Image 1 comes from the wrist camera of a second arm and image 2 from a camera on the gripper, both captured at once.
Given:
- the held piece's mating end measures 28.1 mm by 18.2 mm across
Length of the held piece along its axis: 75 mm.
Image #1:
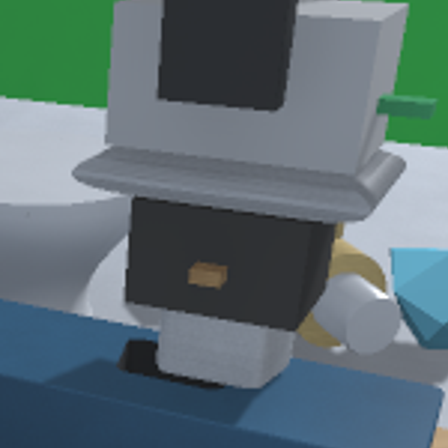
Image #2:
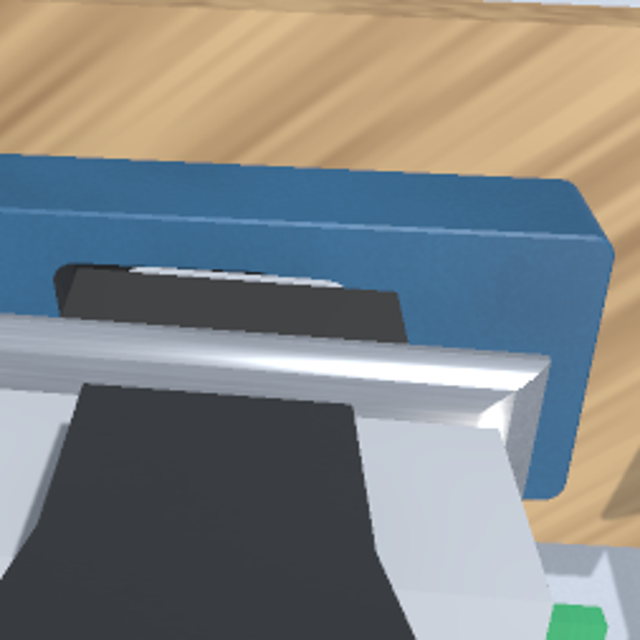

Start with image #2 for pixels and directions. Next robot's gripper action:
Tilt the held piece's rear end 2.4° to the far side, pivoting on its tip. Shift the held piece 8.6 mm left and 0.7 mm to the far side. Then push it straight in.
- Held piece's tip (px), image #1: (217, 366)
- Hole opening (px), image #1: (178, 364)
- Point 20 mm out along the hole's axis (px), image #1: (188, 279)
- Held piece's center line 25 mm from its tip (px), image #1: (231, 256)
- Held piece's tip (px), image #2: (231, 335)
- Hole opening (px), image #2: (164, 332)
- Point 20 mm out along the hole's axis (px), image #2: (155, 411)
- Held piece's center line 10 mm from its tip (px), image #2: (228, 370)
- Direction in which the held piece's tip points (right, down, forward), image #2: [0.07, -0.45, 0.89]
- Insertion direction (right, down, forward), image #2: [0.05, -0.49, 0.87]
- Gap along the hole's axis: 1.1 mm
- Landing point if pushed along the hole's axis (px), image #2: (231, 331)
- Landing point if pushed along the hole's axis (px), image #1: (216, 371)

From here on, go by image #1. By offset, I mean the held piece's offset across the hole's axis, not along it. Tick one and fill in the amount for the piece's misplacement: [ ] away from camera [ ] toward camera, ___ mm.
Toward camera, 1.4 mm

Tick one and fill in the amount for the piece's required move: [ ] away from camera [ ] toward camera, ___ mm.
Away from camera, 1.4 mm
